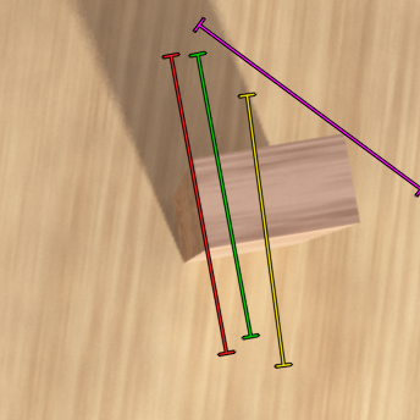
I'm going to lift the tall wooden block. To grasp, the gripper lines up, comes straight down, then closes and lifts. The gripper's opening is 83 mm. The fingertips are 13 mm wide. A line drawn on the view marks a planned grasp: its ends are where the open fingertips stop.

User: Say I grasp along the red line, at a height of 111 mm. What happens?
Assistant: The fingers miss it, and close on air.
